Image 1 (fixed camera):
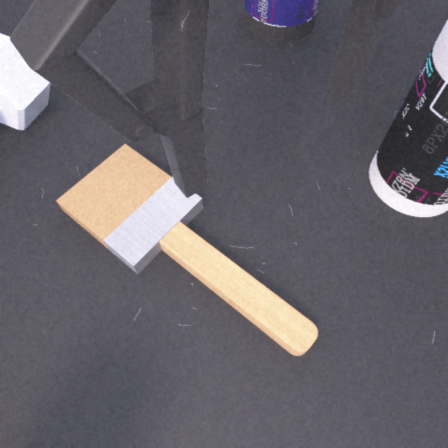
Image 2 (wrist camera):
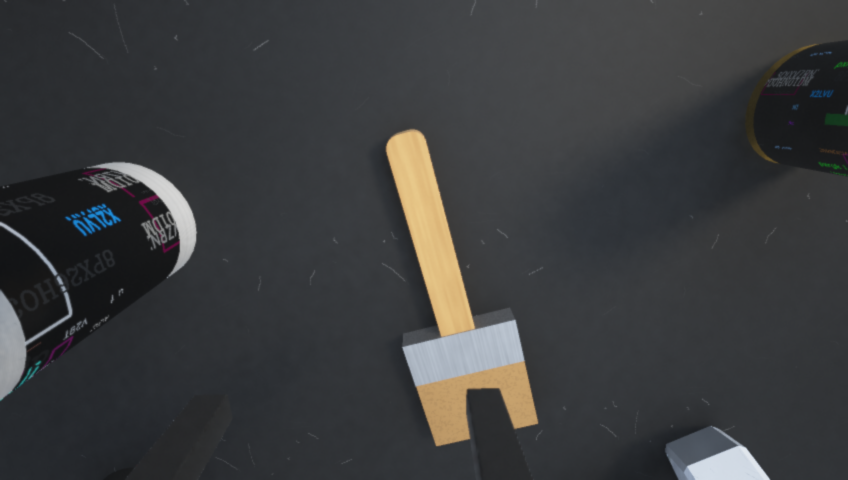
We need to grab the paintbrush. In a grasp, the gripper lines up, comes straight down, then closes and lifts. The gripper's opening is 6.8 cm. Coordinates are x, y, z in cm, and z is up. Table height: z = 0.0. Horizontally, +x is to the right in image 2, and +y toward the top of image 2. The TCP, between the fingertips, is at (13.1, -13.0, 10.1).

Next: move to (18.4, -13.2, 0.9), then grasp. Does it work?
Yes

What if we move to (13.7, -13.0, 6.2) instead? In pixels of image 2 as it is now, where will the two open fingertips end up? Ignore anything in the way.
(288, 333) and (468, 329)

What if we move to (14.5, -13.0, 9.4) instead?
(286, 390) and (509, 385)
